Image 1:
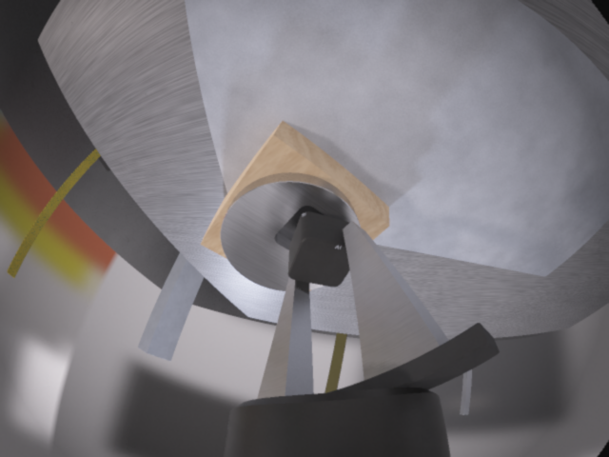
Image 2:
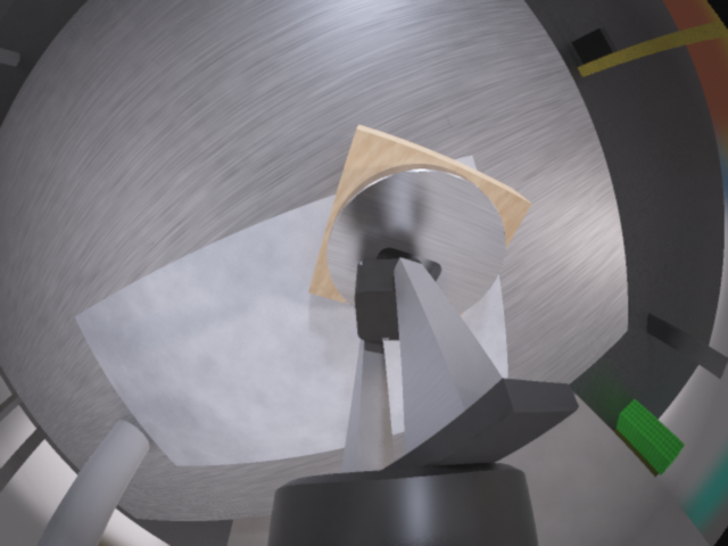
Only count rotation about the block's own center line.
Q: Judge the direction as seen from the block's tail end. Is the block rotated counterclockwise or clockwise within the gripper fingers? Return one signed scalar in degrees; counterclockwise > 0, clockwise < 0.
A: 21

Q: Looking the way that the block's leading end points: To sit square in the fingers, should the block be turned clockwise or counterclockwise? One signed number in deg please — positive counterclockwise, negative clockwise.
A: -21

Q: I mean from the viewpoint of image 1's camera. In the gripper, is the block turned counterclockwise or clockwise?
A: counterclockwise

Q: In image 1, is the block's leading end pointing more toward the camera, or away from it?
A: away
